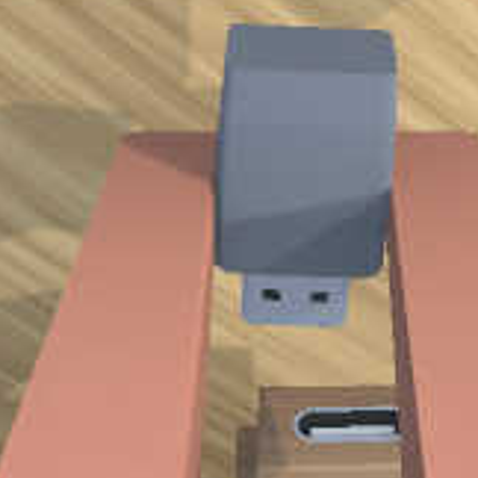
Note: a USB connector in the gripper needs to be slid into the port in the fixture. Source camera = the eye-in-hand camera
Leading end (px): [293, 318]
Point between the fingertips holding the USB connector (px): [301, 154]
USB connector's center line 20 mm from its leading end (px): [307, 104]
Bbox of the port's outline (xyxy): [298, 409, 407, 438]
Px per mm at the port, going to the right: 12.5
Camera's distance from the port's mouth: 10.1 cm
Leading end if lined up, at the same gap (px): [355, 357]
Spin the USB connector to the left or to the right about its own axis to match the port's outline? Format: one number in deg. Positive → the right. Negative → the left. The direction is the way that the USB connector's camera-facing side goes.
+1
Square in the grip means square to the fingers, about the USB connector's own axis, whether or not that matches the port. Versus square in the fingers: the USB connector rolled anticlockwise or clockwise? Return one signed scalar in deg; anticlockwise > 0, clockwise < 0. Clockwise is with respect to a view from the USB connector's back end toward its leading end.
0
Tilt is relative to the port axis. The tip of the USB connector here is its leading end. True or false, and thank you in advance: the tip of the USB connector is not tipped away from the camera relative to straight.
True
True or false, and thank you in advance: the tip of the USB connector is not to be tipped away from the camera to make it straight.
False
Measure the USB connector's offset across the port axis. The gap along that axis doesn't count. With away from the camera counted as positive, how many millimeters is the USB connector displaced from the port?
4.4 mm
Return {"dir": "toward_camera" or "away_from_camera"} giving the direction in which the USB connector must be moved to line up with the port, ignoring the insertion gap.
{"dir": "toward_camera"}
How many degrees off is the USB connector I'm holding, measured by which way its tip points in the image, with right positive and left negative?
-3°
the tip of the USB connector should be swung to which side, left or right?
right
